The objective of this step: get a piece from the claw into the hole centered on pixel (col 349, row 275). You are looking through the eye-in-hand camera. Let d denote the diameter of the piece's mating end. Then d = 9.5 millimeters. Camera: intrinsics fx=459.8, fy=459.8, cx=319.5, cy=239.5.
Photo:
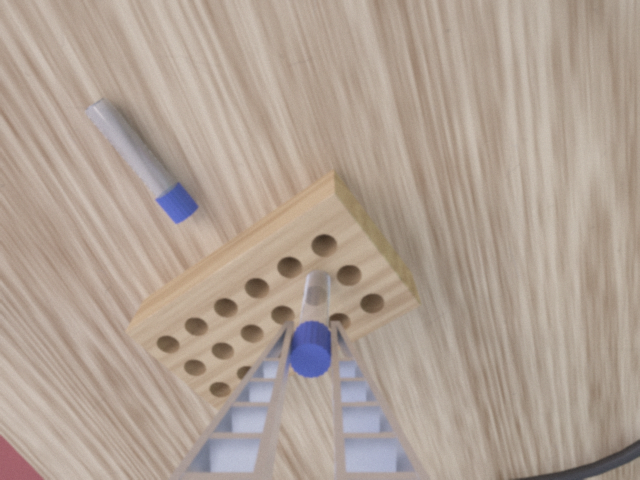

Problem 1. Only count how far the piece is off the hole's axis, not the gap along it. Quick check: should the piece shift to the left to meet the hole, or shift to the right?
It should shift to the right.
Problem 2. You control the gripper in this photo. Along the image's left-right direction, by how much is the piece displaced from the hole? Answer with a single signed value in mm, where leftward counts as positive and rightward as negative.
+12.1 mm
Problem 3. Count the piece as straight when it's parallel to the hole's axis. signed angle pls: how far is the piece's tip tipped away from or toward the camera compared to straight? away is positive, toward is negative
+7°
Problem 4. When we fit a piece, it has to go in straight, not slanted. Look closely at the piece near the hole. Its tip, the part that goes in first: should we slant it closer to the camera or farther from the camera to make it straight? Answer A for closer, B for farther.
A
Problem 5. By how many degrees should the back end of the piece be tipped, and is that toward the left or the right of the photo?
2°, toward the right.
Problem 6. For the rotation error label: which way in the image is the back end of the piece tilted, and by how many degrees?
Left, 2°
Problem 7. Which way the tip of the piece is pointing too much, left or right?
It points too much to the right.
